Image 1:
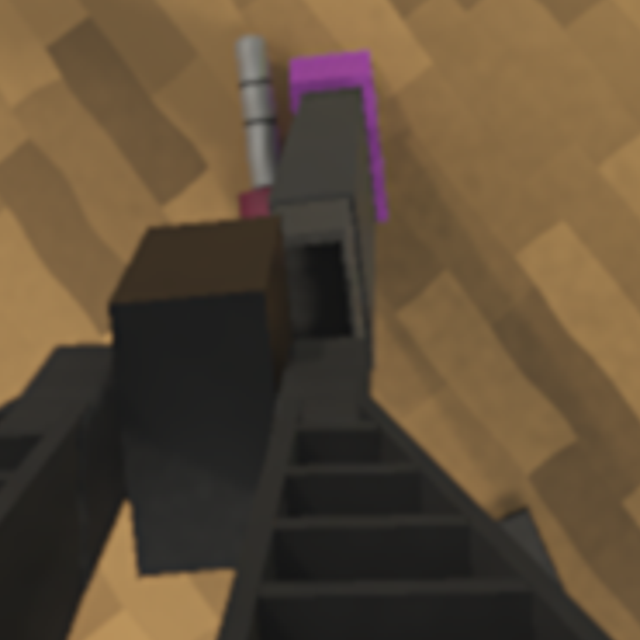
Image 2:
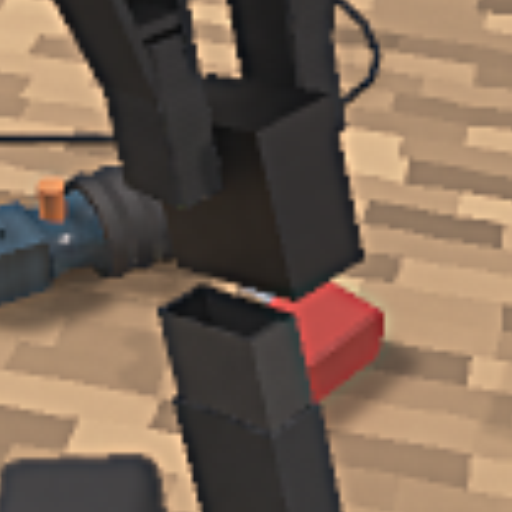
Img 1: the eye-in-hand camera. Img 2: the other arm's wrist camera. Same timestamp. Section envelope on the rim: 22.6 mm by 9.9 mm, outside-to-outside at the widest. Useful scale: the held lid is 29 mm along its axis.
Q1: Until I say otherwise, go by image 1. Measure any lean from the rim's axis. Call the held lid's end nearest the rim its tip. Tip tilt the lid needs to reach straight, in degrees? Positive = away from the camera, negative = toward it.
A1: +2°
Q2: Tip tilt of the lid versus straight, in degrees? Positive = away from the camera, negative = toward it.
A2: -2°
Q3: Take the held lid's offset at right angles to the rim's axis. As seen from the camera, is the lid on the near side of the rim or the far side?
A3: far
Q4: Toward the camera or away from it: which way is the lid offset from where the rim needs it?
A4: Away
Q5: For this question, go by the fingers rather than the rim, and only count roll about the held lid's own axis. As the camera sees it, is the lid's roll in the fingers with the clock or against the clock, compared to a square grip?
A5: against the clock
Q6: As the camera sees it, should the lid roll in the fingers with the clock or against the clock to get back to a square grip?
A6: with the clock
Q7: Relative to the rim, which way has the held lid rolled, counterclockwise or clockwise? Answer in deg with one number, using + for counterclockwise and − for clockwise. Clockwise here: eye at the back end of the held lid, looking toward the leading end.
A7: -1
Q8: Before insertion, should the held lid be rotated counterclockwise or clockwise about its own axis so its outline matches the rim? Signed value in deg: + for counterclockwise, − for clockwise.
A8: 1
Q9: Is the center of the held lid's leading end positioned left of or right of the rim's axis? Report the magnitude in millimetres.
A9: 10.1 mm left
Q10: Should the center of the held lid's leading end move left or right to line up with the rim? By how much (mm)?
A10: 10.1 mm right
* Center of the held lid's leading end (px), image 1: [226, 337]
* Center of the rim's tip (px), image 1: [316, 324]
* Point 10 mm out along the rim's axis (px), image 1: [312, 351]
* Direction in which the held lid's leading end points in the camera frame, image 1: [-0.01, -0.09, 1.00]
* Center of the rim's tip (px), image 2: [224, 311]
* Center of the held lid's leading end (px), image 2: [270, 264]
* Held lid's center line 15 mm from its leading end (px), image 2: [250, 181]
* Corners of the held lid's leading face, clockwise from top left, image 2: [178, 269], [247, 229], [365, 260], [295, 304]
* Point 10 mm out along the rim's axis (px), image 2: [212, 257]
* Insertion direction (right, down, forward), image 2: [0.16, 0.86, 0.48]
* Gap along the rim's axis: 3.7 mm
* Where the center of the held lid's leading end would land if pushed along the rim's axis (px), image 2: [274, 284]
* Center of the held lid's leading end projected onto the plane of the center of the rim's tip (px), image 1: [229, 327]
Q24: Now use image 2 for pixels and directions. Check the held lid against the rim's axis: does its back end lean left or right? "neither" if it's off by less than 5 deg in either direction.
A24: neither
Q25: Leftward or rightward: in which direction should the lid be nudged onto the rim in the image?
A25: Leftward
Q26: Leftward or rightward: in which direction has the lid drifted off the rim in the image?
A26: Rightward
